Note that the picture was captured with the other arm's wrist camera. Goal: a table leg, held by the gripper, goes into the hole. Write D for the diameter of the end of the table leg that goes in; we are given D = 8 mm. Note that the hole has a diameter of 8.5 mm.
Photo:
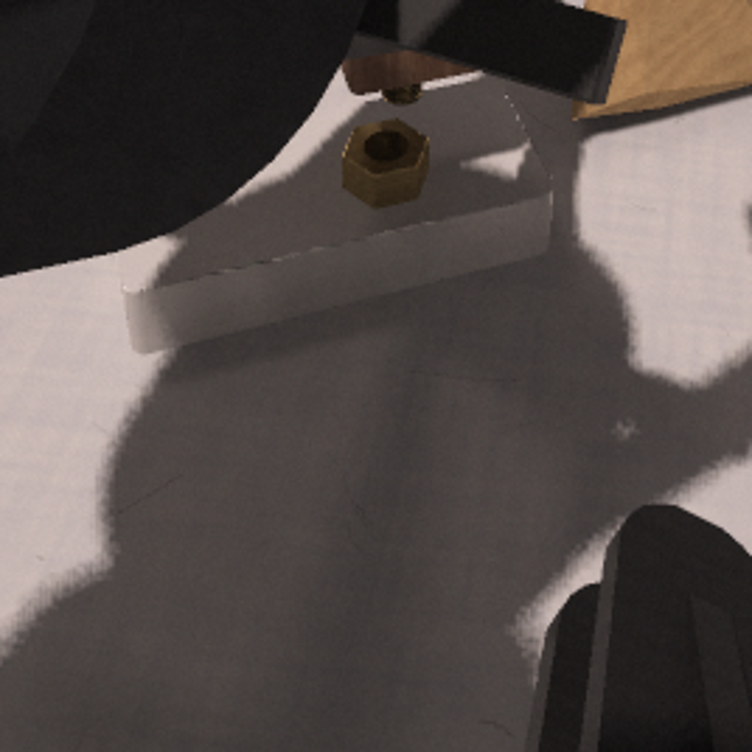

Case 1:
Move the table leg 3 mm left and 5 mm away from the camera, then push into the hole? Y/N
No. That move goes the wrong way. Shift the table leg 3 mm left and 5 mm toward the camera. Then guide it straight in.
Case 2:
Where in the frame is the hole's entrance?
(386, 145)
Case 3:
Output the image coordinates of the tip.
(402, 93)
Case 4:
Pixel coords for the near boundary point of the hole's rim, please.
(386, 161)
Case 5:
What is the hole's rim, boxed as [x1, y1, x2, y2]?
[363, 130, 408, 161]
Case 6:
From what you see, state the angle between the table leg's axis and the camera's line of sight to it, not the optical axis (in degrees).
48°
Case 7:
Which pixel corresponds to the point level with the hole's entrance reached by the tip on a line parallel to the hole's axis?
(402, 125)
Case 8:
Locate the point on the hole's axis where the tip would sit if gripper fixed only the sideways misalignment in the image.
(385, 112)
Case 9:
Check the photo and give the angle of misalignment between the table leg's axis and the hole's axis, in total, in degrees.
1°
